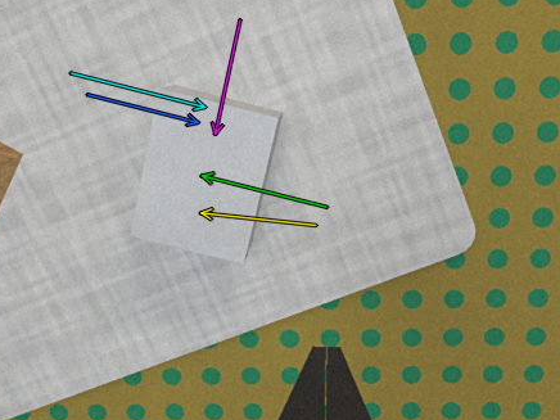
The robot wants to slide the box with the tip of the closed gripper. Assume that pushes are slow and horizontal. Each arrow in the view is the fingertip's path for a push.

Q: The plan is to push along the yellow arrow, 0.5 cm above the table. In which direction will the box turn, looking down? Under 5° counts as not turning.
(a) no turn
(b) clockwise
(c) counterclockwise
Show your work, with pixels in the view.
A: The push goes from (316, 225) to (201, 213).
In the view, it goes mostly left.
The center of mass is at (208, 172). Projected to the push's height, it's at (212, 169).
The push's line passes below the center of mass.
Pushing left, below the center of mass, turns it clockwise.
Answer: b
